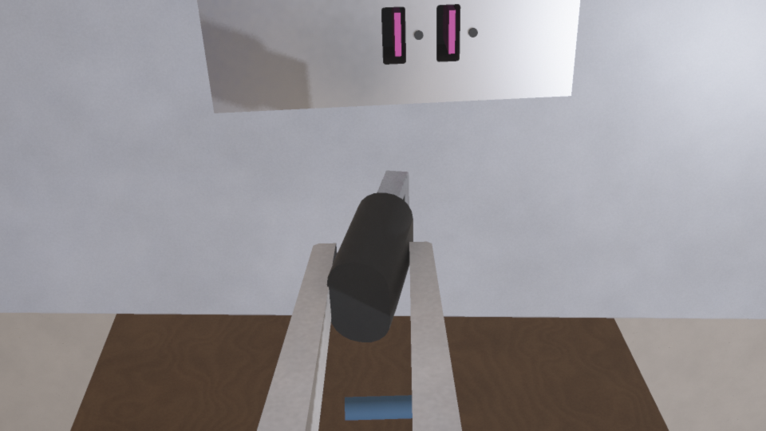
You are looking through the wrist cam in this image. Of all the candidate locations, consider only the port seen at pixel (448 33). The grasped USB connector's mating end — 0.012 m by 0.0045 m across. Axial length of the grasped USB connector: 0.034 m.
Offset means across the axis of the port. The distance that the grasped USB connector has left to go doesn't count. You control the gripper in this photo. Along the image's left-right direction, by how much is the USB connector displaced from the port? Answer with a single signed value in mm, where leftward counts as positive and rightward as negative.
+17.9 mm
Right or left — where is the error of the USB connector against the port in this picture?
Left
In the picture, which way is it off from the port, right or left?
left
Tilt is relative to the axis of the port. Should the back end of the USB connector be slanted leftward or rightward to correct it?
It should be slanted rightward.
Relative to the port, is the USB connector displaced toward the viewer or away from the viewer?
Away from the viewer
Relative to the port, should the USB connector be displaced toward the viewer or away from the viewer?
Toward the viewer
